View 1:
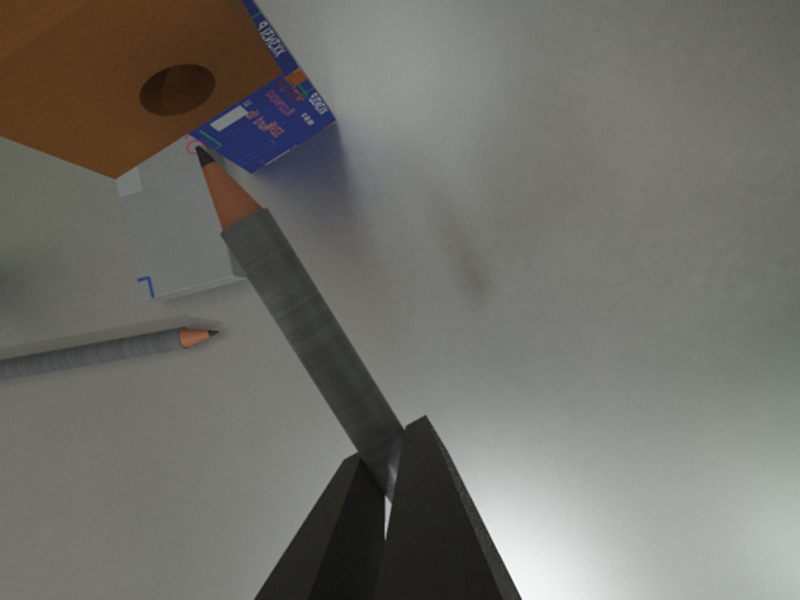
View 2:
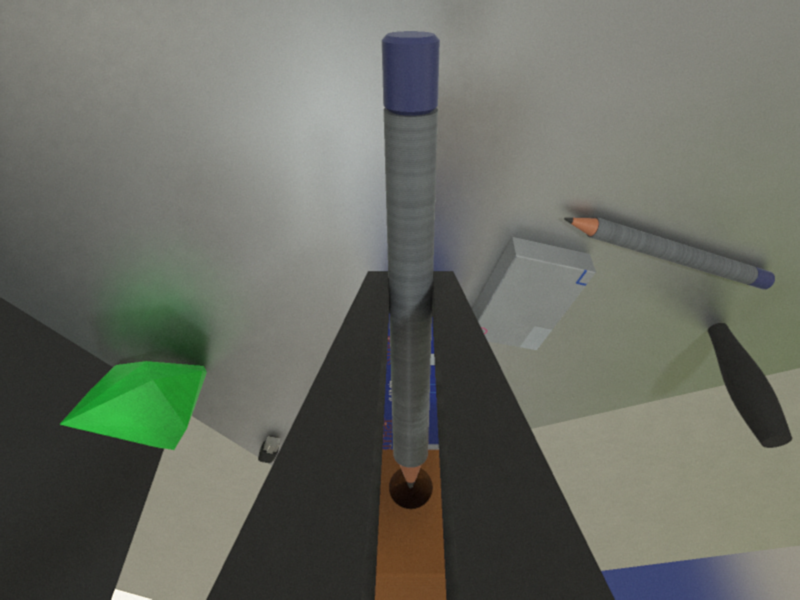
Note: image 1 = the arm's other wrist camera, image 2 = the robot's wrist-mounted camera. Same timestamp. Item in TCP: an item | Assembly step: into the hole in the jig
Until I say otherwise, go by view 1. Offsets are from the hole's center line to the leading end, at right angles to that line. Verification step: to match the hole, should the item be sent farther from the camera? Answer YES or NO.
YES

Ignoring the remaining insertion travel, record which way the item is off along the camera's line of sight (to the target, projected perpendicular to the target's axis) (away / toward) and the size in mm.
Toward, 6.8 mm

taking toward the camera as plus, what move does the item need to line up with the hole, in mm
-6.8 mm

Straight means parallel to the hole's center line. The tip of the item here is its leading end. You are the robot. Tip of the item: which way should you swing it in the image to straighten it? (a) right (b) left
a

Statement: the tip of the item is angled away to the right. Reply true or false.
false

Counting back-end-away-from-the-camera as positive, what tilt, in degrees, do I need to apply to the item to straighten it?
-12.5 degrees

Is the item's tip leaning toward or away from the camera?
It's leaning toward the camera.

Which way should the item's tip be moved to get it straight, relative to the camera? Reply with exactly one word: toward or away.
away

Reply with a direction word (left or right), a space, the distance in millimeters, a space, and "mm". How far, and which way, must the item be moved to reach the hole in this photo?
right 2.1 mm
